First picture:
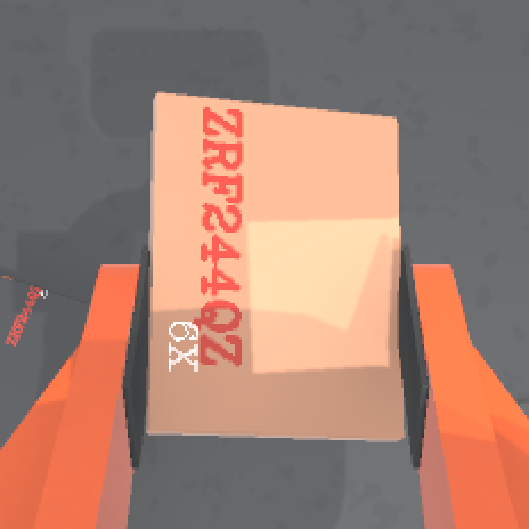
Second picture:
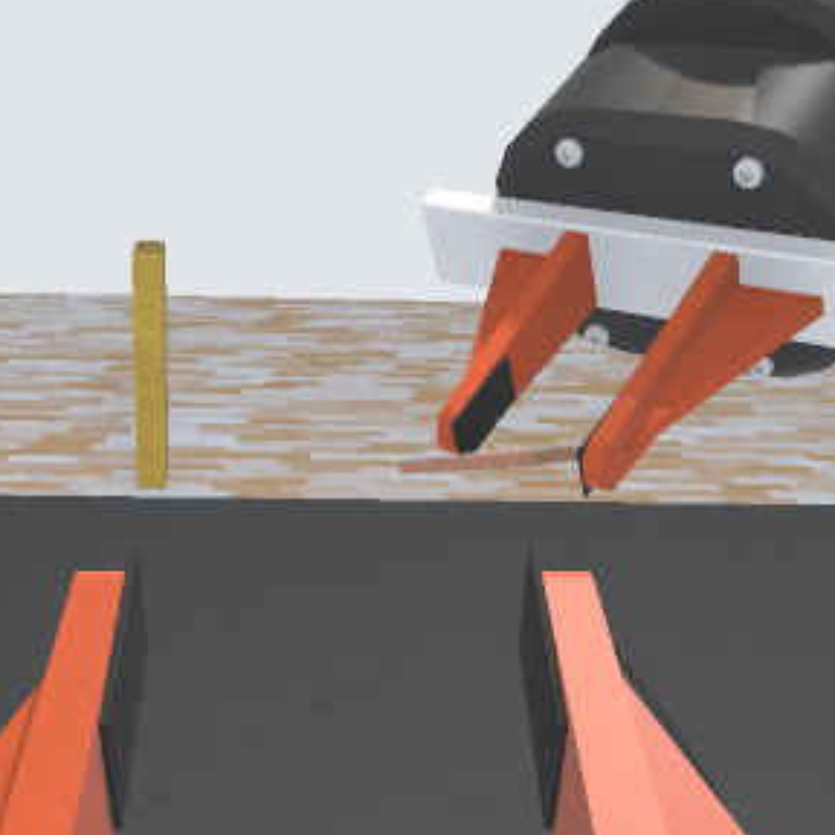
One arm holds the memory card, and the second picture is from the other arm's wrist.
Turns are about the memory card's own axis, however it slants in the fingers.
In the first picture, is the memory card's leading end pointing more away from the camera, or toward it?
away
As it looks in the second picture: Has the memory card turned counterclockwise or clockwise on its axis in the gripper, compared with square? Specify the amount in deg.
15° counterclockwise
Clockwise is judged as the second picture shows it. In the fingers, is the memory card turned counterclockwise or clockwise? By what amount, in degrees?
15° counterclockwise
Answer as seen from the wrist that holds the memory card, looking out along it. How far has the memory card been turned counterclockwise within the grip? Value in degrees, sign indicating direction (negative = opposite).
-15
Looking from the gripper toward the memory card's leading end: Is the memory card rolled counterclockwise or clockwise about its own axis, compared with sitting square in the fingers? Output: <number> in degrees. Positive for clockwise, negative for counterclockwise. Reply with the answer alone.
15
